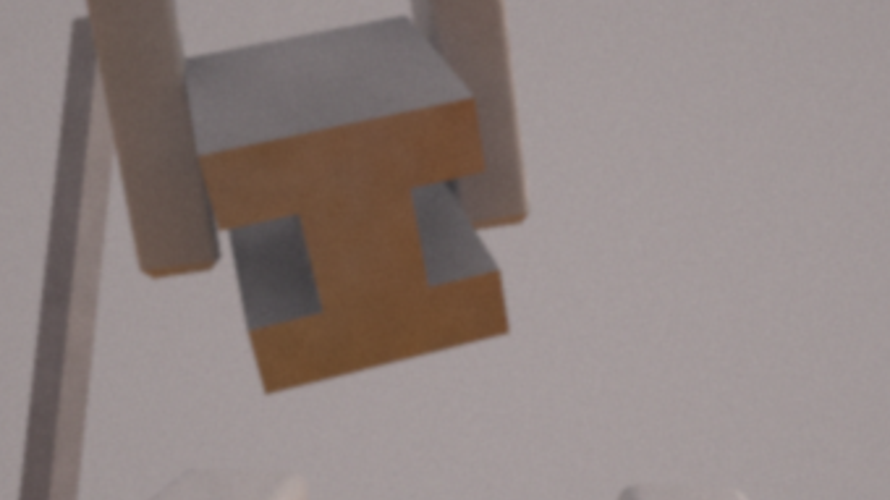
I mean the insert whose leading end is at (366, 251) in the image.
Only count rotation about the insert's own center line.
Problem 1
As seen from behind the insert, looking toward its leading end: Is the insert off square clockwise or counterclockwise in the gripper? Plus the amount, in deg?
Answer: 4.8° clockwise
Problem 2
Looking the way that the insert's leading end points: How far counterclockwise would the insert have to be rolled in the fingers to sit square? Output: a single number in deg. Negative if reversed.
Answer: 4.8
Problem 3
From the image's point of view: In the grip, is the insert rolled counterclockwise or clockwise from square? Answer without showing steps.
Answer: counterclockwise
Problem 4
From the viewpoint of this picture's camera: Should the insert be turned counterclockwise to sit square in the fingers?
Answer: no
